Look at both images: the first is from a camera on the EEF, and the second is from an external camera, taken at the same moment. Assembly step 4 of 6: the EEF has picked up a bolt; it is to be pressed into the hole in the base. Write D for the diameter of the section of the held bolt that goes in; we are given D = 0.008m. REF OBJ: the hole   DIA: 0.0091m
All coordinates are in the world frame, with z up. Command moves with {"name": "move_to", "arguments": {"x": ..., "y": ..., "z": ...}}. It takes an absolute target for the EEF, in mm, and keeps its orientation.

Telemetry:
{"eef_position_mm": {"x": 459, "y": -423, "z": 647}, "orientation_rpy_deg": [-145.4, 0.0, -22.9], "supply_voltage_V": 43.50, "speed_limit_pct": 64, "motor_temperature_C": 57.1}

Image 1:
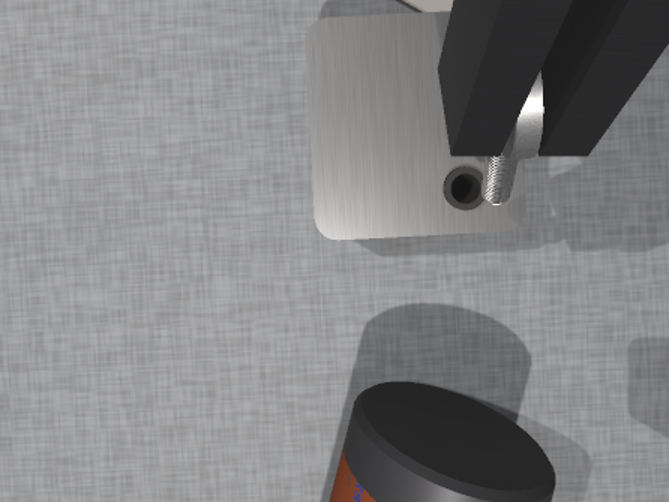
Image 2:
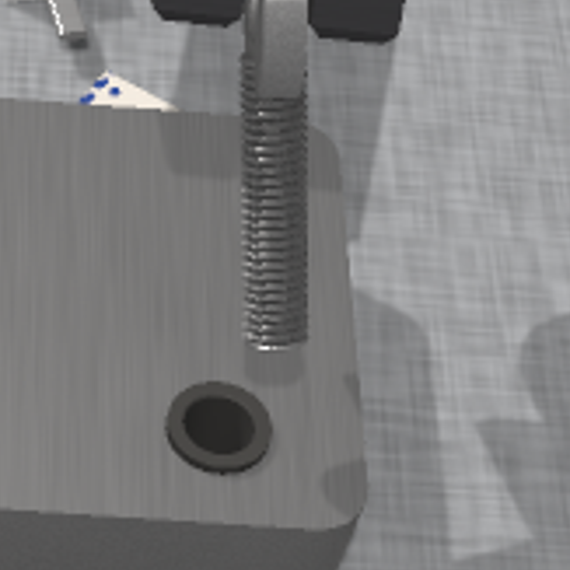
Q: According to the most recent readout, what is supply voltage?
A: 43.50 V

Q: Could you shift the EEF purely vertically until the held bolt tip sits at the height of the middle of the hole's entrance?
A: {"name": "move_to", "arguments": {"x": 459, "y": -423, "z": 629}}
